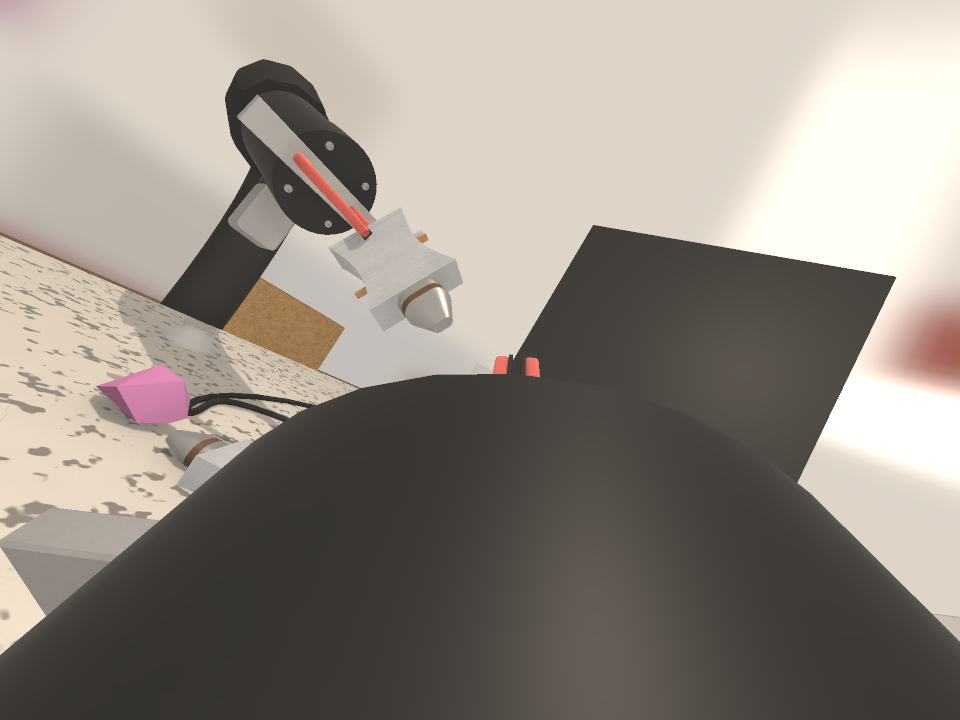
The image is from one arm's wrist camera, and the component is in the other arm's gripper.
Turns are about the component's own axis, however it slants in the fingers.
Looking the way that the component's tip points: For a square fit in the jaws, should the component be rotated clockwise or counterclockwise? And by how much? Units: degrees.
17 degrees clockwise
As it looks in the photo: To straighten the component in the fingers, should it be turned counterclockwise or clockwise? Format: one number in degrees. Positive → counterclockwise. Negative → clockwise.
17
